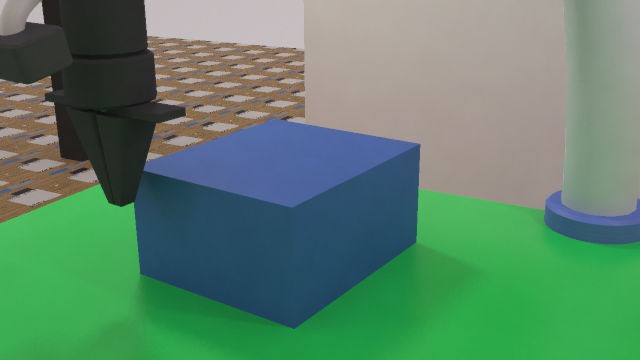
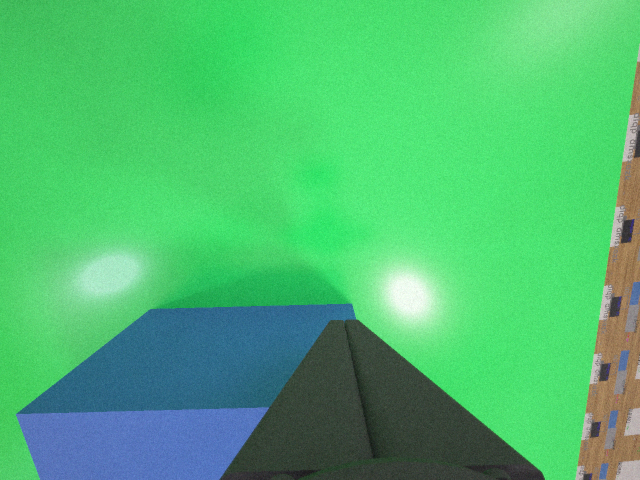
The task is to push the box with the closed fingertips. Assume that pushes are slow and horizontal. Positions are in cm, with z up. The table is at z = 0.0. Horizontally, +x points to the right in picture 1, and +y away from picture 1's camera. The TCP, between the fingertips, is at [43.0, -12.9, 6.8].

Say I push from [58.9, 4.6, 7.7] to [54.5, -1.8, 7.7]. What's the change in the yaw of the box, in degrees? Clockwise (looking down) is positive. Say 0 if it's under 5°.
-7
